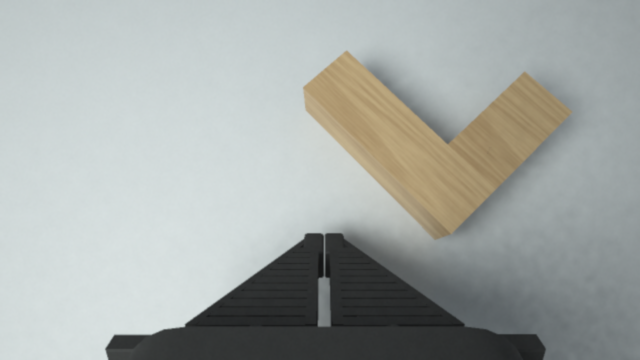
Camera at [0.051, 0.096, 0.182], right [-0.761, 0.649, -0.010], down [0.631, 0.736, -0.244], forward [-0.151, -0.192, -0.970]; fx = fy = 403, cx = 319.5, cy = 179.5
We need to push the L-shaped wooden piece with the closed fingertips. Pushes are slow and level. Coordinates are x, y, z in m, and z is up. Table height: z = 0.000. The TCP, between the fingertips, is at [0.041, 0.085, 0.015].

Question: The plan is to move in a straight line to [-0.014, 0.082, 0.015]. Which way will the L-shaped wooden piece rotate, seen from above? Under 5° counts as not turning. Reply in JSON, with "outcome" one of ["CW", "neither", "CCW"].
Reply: {"outcome": "neither"}
